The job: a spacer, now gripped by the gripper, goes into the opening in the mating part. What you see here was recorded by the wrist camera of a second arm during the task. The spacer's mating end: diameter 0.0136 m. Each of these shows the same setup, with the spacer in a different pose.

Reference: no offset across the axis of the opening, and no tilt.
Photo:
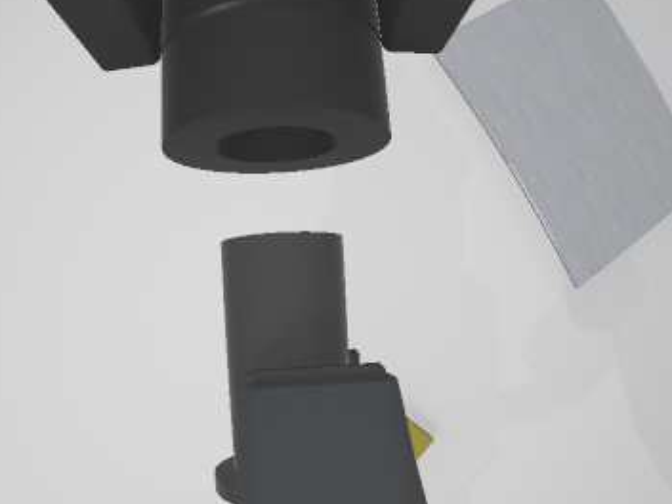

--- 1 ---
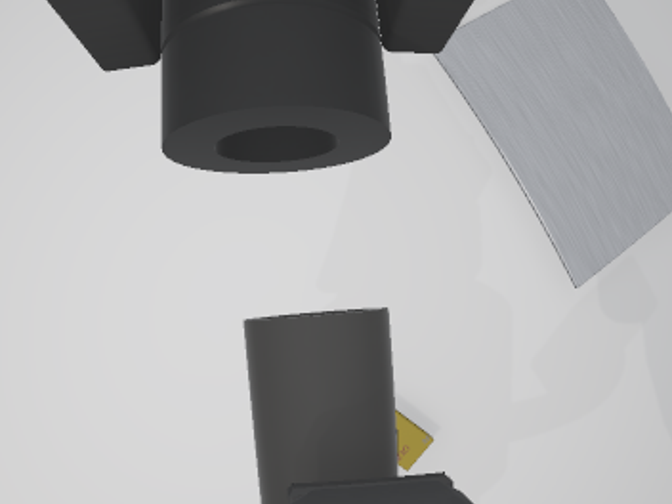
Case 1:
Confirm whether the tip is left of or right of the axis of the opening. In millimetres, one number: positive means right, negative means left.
+3.1
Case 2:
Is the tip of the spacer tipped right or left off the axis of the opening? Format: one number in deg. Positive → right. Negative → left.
-2
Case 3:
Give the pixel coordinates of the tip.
(315, 313)
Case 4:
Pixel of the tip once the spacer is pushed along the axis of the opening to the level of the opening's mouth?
(304, 116)
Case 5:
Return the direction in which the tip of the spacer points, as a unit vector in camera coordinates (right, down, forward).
[-0.09, -0.99, -0.06]

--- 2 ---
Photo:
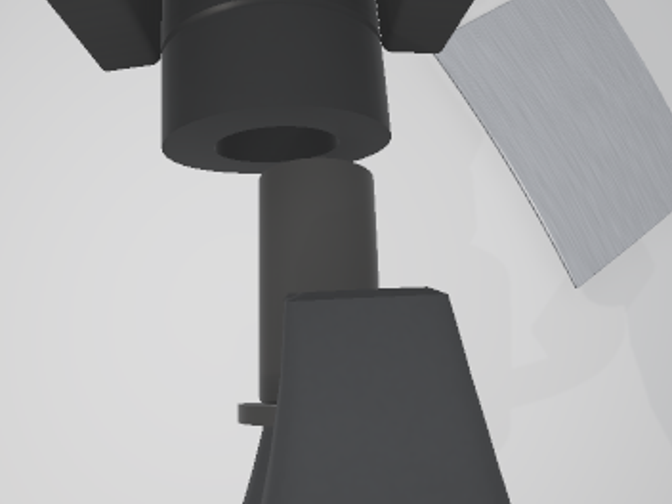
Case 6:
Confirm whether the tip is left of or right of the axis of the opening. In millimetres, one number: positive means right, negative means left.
+4.4
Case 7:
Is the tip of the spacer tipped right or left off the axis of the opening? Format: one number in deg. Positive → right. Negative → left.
+2
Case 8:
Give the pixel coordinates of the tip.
(316, 181)
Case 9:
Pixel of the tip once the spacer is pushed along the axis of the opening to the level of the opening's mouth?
(314, 151)
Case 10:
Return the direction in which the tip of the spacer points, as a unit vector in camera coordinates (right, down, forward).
[-0.01, -0.99, 0.10]

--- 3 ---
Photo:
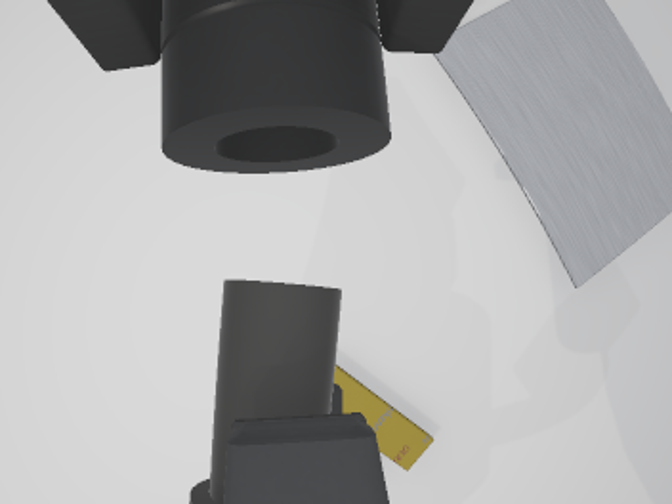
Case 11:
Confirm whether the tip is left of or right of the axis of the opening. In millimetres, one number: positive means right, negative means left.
-0.1
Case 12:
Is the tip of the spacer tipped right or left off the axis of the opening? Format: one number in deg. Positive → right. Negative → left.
+8
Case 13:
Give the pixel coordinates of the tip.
(283, 284)
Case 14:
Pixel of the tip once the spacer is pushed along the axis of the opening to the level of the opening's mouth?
(275, 150)
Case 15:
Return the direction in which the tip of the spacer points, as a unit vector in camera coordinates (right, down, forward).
[0.08, -0.99, -0.07]

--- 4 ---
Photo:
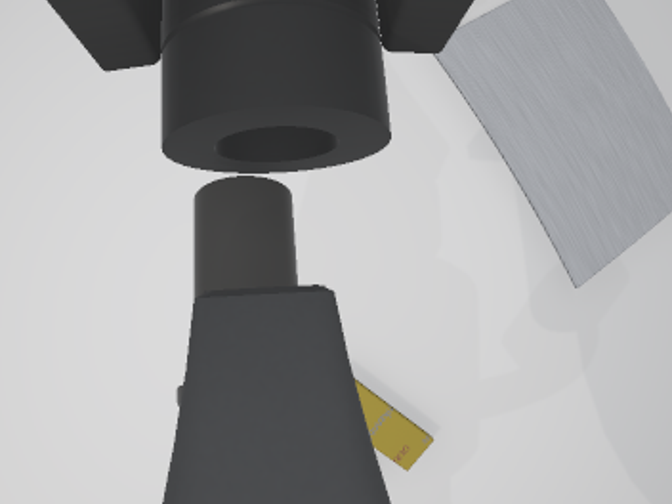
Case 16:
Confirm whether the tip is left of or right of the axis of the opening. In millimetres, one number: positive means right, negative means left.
-4.5
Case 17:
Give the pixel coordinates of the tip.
(243, 199)
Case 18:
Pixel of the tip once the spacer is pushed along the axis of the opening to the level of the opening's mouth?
(242, 176)
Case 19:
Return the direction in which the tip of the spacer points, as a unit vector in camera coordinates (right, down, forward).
[-0.05, -0.97, 0.22]

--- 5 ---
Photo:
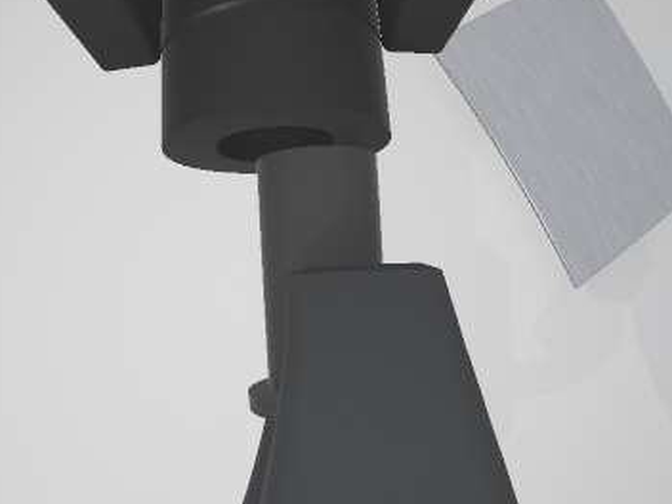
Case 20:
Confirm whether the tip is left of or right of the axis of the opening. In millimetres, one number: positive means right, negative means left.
+4.5
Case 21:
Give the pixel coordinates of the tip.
(316, 159)
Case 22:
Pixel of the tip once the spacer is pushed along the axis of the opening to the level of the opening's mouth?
(315, 143)
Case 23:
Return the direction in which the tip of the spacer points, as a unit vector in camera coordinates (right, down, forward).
[-0.05, -0.99, -0.12]

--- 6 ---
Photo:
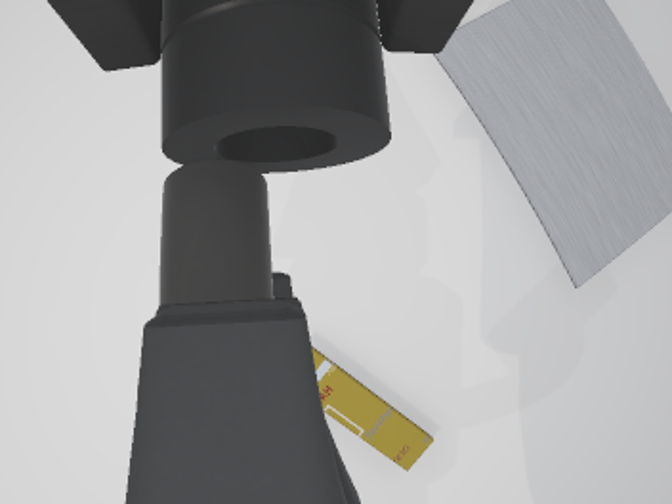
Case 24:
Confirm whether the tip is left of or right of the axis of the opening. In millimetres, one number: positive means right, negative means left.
-7.7
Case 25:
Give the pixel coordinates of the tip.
(215, 189)
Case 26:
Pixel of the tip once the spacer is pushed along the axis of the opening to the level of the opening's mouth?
(214, 169)
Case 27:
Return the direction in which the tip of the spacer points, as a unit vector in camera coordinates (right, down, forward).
[-0.06, -0.96, 0.28]
